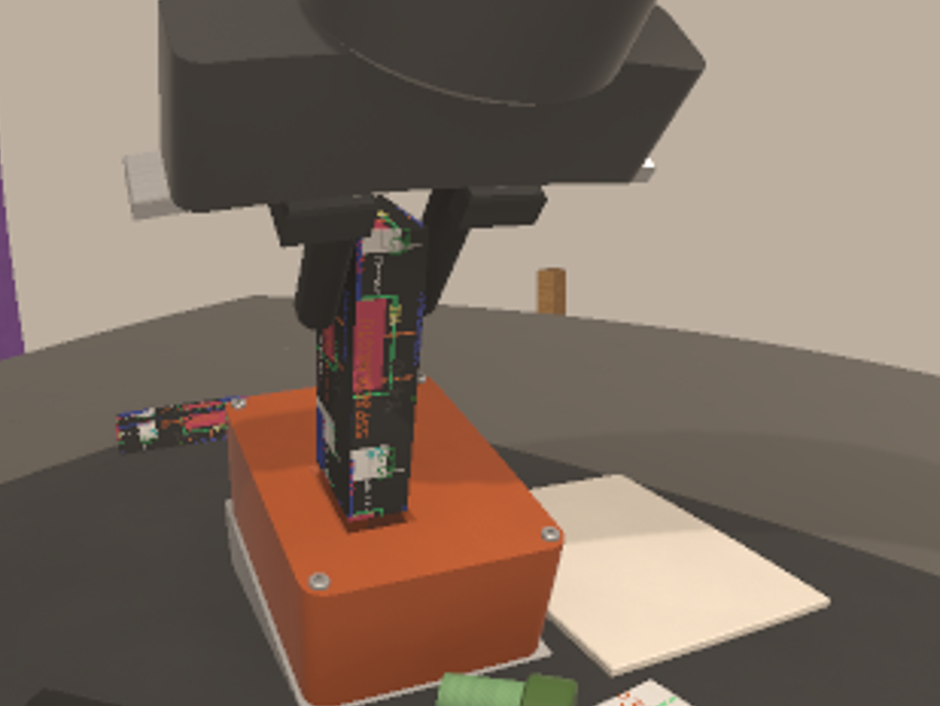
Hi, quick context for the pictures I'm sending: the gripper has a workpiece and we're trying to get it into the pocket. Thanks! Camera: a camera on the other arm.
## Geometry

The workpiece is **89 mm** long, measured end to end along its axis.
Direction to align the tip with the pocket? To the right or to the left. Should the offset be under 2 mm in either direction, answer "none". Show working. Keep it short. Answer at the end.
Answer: Tip at (359, 486), pocket at (360, 492)
Gap along the axis ≈ 2.4 mm
Pushed straight in, it lands at (359, 492)
Its miss has a component of 0.3 px to the left
Scale that way ≈ 3.12 px/mm
Offset = 0.3 / 3.12 = 0.1 mm
Answer: none
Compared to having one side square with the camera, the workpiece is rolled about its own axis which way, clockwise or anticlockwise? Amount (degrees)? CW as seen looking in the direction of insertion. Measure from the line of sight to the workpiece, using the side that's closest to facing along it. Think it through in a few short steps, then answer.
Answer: Across its tip, its midline runs from (331, 491) to (387, 481)
Square to the camera, that would run from (330, 484) to (389, 487)
So it's rolled about 20° anticlockwise
Answer: anticlockwise, 20°
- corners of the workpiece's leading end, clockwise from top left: (316, 462), (369, 453), (407, 511), (348, 522)
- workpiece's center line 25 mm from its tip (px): (362, 418)
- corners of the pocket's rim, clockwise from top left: (315, 468), (370, 459), (408, 518), (348, 529)
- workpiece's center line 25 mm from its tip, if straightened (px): (362, 418)
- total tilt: 0°
